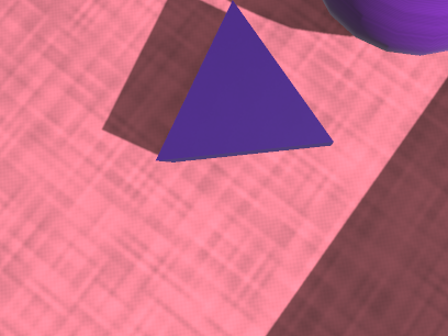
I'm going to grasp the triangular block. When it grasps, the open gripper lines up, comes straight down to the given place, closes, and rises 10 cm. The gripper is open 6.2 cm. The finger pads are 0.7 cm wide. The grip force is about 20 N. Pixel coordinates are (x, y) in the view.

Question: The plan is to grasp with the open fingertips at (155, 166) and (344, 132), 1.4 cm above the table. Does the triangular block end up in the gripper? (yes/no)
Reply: yes
